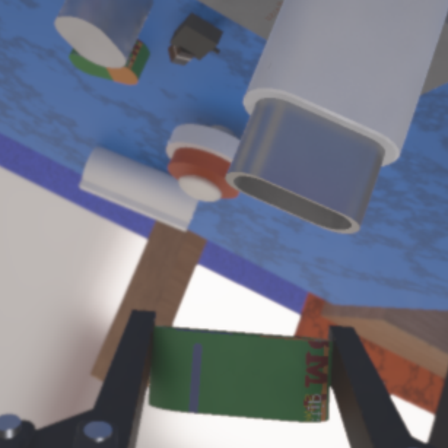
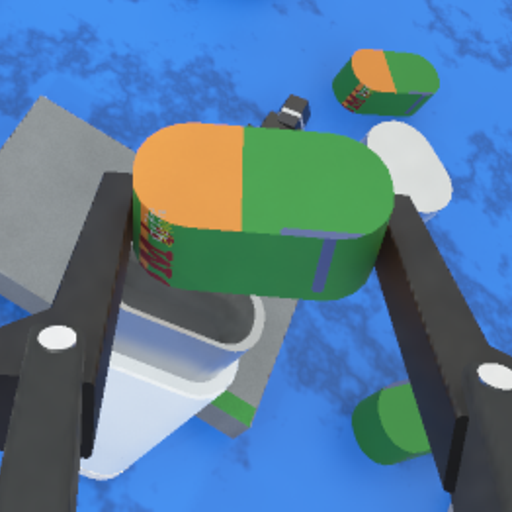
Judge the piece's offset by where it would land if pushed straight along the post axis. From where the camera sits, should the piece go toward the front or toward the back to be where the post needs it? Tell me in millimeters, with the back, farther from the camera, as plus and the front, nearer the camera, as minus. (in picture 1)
+4.3 mm

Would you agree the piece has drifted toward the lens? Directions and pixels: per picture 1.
Yes

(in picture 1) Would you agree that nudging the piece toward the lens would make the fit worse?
Yes

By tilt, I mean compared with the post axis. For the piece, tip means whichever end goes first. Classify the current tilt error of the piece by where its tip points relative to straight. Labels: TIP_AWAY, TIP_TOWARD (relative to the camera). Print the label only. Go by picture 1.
TIP_TOWARD

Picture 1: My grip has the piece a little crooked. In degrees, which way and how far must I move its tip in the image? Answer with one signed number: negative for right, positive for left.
-17°

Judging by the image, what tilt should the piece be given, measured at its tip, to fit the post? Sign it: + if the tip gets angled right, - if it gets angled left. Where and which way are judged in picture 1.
17°
